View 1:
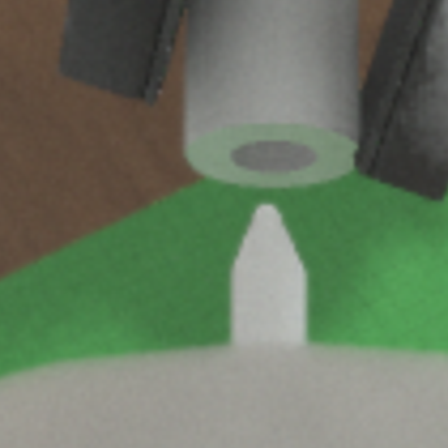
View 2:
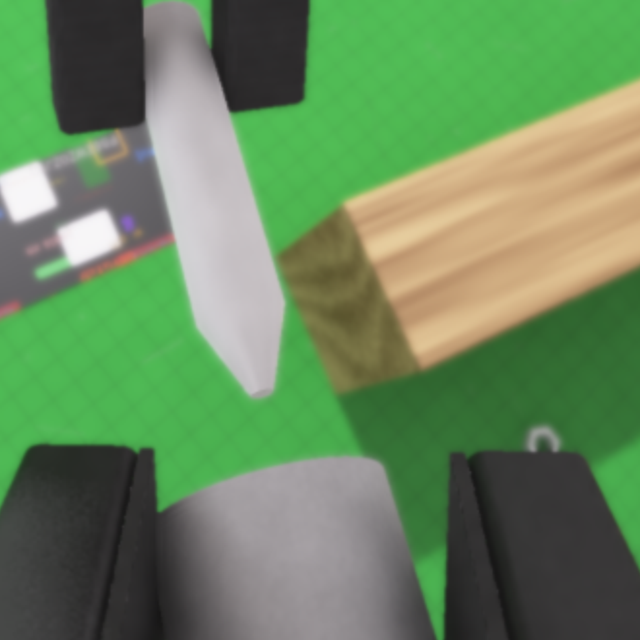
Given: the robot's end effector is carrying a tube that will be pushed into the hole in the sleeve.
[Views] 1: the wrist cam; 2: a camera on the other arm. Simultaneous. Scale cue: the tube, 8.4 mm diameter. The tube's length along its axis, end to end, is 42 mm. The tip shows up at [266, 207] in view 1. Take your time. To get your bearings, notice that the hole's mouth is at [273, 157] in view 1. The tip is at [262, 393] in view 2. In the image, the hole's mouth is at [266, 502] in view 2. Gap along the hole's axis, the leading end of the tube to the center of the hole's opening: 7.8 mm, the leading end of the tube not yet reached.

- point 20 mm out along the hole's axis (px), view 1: [276, 320]
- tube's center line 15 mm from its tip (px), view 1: [269, 334]
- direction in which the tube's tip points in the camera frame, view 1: [-0.03, -0.99, 0.10]
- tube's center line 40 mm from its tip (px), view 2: [166, 37]
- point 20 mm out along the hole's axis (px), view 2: [214, 290]
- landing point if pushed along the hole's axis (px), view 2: [285, 484]
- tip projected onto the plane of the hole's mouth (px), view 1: [265, 143]
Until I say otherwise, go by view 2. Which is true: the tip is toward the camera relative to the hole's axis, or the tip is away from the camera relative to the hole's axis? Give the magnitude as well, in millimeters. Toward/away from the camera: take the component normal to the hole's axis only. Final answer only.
toward, 4.1 mm
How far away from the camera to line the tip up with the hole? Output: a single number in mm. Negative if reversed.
4.1
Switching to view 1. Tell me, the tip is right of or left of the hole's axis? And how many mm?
left, 0.9 mm
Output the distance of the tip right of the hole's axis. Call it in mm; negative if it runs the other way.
-0.9
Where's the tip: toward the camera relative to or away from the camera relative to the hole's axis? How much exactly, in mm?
toward, 4.5 mm
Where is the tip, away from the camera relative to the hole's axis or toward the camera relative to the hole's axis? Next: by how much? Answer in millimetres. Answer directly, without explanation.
toward, 4.5 mm
